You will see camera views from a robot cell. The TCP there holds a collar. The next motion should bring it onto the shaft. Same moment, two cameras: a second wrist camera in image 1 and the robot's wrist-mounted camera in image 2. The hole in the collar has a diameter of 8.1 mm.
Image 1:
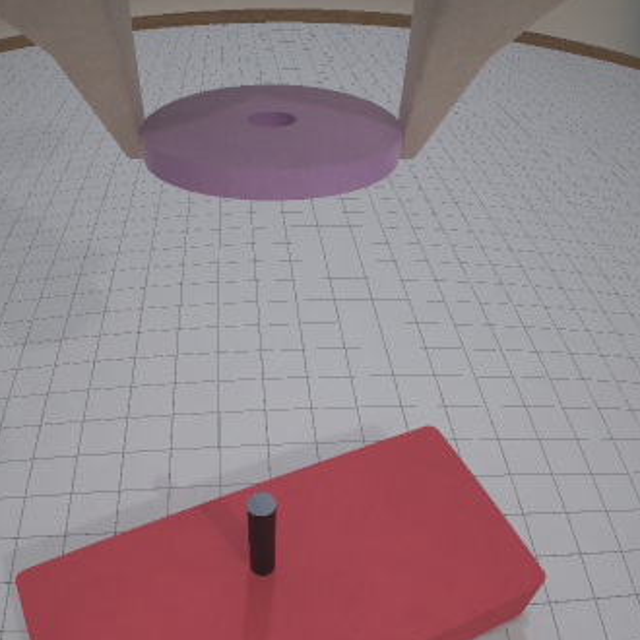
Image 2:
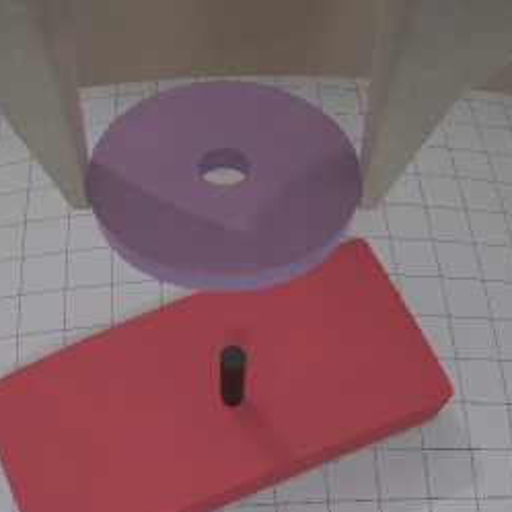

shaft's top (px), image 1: (261, 504)
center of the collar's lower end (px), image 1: (271, 147)
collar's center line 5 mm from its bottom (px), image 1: (271, 120)
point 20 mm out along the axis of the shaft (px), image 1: (260, 452)
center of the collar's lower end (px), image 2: (224, 186)
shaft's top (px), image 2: (233, 356)
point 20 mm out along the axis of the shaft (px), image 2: (234, 324)
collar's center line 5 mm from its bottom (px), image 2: (224, 166)
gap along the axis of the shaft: 88 mm
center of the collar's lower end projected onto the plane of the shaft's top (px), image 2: (224, 389)
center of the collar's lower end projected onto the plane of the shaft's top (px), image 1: (271, 472)

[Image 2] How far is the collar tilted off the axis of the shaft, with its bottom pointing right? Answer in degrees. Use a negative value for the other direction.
0

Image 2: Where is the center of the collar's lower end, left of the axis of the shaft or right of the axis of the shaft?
left

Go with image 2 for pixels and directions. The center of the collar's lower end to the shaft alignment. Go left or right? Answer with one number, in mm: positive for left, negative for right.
-2

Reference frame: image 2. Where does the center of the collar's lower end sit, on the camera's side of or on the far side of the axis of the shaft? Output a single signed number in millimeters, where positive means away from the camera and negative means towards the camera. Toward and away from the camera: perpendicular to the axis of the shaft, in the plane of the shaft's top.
-10

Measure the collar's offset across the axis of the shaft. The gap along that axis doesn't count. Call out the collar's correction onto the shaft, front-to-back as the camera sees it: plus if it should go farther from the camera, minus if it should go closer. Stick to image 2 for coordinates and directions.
+10 mm

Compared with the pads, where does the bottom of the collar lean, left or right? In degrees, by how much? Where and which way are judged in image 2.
0°

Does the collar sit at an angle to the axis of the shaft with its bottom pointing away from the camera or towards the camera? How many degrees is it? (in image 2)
0°
